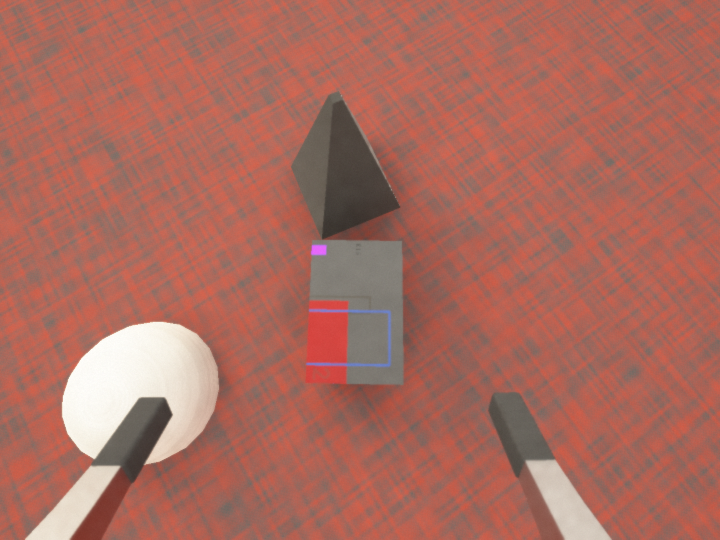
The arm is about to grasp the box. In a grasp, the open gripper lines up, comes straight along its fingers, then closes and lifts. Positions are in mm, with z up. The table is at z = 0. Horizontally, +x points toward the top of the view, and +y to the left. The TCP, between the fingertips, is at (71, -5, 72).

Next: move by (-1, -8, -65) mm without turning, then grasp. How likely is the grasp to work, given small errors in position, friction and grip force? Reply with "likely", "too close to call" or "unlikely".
too close to call
